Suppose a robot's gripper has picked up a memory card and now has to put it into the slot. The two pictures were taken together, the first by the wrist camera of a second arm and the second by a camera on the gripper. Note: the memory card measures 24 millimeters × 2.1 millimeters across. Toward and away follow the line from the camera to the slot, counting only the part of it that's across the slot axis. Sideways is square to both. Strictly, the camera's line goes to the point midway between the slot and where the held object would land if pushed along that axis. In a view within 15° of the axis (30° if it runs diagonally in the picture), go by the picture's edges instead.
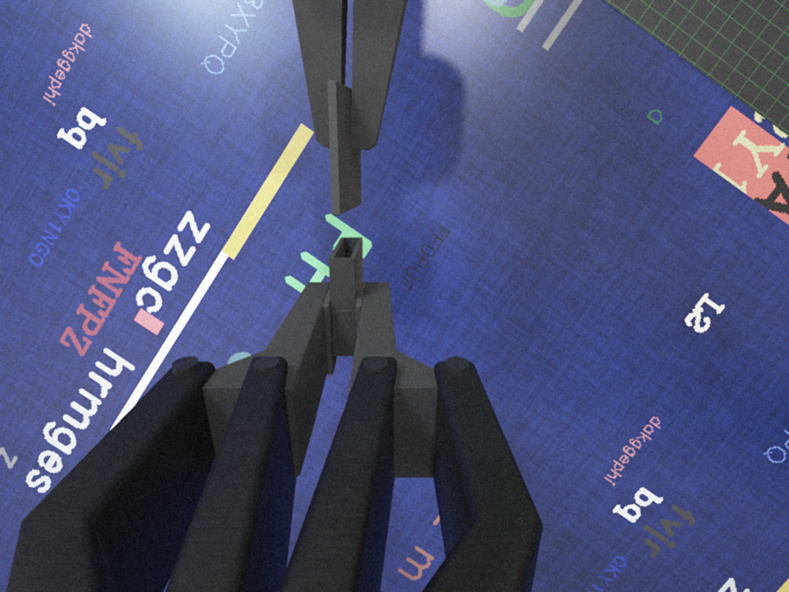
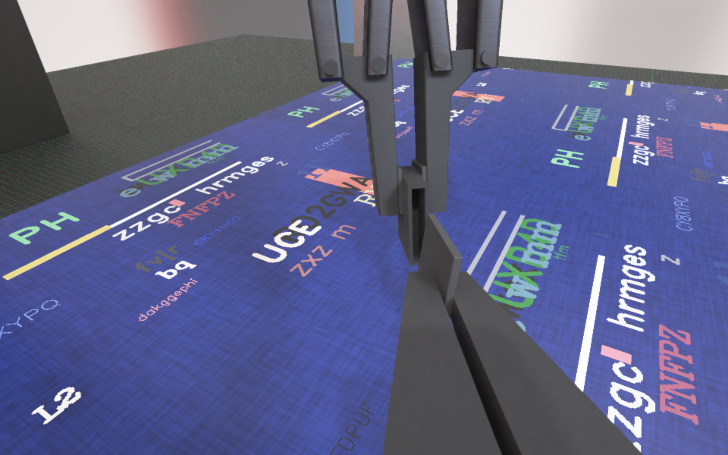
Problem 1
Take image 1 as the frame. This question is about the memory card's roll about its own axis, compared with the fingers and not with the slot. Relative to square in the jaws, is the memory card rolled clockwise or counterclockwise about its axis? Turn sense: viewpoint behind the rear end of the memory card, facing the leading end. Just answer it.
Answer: Clockwise
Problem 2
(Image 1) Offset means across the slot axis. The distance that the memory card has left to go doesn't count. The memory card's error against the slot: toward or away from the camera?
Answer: Away
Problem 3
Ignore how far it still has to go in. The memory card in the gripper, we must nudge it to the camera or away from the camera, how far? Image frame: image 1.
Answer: To the camera, 4.0 mm.
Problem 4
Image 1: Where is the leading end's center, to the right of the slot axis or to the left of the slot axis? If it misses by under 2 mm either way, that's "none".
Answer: none
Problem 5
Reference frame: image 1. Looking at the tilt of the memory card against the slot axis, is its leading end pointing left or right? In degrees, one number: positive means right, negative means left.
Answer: -0.5
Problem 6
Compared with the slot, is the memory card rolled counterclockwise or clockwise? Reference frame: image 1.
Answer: Clockwise
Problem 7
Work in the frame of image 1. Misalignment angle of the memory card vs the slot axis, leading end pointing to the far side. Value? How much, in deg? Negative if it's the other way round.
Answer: 0.1
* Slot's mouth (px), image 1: [347, 246]
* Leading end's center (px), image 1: [348, 209]
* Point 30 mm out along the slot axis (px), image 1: [343, 135]
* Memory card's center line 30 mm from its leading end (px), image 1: [345, 95]
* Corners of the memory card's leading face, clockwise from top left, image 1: [332, 215], [354, 204], [361, 204], [339, 215]
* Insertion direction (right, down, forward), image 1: [0.00, 0.95, 0.32]
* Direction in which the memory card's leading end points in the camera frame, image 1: [-0.01, 0.95, 0.32]
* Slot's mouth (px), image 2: [418, 226]
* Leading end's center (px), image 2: [424, 249]
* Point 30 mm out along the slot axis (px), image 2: [439, 265]
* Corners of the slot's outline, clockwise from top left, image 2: [411, 188], [424, 187], [425, 261], [413, 262]
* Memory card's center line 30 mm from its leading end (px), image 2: [447, 297]
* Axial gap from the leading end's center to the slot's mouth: 10.1 mm
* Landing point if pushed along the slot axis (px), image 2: [418, 237]
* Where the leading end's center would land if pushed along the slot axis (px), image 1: [349, 243]
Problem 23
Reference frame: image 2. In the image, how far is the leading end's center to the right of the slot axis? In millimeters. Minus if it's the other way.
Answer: -1.8
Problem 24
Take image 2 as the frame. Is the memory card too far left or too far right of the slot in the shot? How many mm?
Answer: Left, 1.8 mm
